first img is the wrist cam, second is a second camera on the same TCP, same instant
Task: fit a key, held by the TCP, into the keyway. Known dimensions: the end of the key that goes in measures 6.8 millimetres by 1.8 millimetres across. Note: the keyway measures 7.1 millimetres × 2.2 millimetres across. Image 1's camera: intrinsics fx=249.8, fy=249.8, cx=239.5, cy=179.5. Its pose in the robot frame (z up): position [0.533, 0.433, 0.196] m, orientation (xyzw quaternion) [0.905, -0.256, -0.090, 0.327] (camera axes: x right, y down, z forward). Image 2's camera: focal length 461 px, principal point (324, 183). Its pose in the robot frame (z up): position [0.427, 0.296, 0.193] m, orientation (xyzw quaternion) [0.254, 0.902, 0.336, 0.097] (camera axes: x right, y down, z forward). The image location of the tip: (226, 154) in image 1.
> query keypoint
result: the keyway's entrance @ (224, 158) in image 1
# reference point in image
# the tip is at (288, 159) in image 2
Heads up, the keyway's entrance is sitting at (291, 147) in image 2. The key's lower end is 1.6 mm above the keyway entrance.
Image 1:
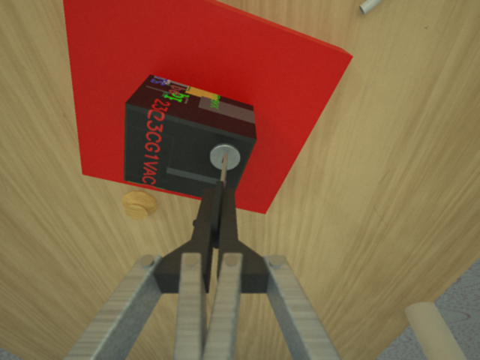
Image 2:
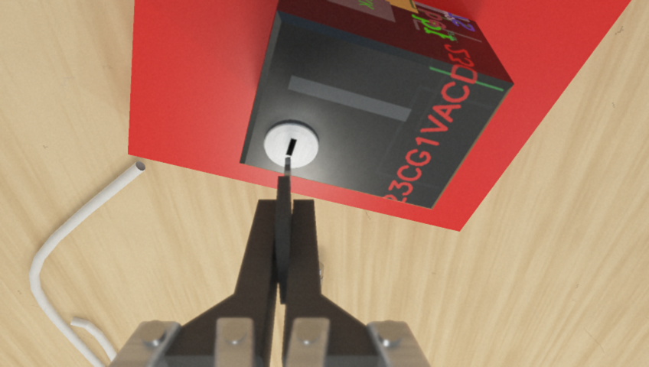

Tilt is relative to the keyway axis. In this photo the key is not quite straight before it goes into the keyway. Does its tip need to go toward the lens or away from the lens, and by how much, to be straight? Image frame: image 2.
Toward the lens, 10°

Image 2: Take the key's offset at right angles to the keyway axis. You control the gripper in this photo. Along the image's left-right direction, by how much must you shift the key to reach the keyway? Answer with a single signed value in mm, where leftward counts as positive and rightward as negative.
-0.6 mm

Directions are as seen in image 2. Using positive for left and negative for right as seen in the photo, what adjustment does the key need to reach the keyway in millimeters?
-0.6 mm

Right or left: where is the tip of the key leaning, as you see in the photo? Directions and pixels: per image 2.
left

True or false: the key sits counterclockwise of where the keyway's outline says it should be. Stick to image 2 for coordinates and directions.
True.

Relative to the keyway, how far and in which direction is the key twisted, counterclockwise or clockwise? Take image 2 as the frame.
It's twisted 18° counterclockwise.

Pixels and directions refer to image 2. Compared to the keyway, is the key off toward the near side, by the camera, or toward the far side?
Toward the far side, 3.9 mm.

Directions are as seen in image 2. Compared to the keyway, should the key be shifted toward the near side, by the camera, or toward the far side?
Toward the near side, 3.9 mm.
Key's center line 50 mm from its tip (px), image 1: (216, 232)
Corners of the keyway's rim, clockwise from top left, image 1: (224, 153), (228, 154), (225, 163), (221, 162)
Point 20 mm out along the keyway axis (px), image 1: (223, 180)
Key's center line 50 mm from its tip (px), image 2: (284, 263)
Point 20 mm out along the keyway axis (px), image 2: (287, 188)
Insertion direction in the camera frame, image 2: [0.00, -0.66, 0.76]
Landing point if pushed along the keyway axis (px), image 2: (288, 156)
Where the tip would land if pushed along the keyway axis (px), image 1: (226, 153)

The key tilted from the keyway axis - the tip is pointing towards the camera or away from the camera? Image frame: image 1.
Towards

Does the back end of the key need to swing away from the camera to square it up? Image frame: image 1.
No
